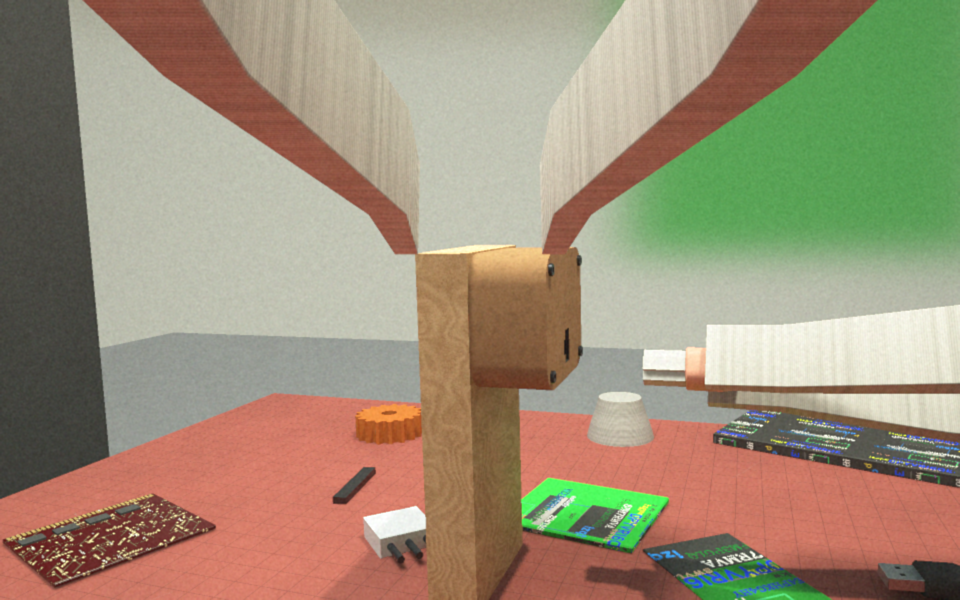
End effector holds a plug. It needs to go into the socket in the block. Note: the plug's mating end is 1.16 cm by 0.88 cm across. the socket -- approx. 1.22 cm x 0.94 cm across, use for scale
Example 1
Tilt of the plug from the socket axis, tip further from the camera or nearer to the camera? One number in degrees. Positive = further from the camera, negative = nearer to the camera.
-2
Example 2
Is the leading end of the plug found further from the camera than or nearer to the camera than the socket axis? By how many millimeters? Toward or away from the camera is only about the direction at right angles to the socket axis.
Further, 12 mm
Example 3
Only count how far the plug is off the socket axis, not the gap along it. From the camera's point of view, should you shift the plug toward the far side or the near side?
The near side
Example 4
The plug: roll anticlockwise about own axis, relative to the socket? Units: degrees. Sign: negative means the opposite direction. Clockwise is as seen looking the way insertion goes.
-32
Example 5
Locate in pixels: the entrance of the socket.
(567, 345)
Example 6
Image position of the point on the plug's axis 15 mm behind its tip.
(685, 369)
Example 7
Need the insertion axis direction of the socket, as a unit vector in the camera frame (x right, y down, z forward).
[-0.95, -0.01, 0.33]
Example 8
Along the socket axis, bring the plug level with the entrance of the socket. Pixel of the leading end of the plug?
(573, 364)
